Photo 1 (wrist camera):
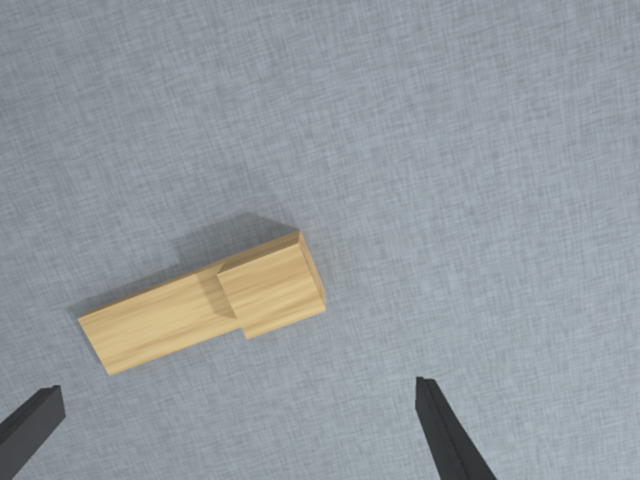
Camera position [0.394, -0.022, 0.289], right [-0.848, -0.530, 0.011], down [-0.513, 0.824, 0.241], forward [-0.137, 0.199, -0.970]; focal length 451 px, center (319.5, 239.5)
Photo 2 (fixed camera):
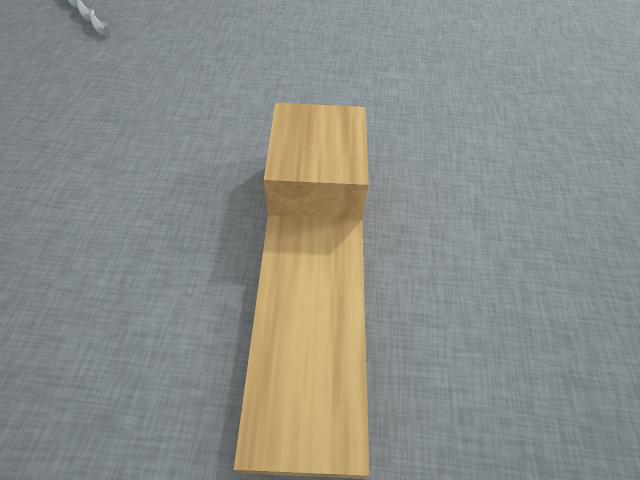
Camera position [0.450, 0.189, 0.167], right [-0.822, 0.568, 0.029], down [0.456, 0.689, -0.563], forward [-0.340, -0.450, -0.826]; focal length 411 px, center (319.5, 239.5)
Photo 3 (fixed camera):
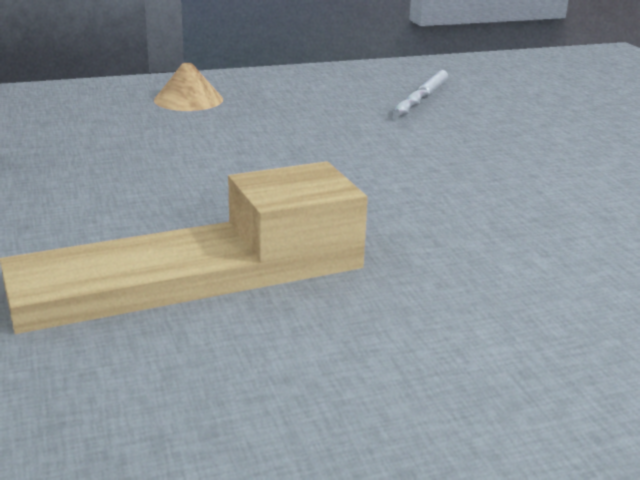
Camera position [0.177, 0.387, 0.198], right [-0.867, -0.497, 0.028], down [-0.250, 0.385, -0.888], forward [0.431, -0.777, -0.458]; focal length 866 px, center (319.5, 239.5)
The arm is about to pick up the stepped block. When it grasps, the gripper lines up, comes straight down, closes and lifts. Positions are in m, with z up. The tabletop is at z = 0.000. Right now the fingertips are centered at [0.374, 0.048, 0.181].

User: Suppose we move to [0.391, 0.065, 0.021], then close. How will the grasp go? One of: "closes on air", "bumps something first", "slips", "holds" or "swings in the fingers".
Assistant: slips

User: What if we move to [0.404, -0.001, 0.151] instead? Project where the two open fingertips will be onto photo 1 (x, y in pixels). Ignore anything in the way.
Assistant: [94, 174] and [404, 167]

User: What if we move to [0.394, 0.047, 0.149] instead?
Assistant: [61, 313] and [345, 307]

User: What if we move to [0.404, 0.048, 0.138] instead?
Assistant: [52, 288] and [319, 282]

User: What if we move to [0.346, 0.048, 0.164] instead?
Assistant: [177, 408] and [475, 401]

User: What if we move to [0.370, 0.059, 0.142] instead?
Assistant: [122, 364] and [384, 357]

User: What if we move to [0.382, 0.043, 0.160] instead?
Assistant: [82, 335] and [387, 328]

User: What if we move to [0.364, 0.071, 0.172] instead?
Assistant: [78, 454] and [391, 447]
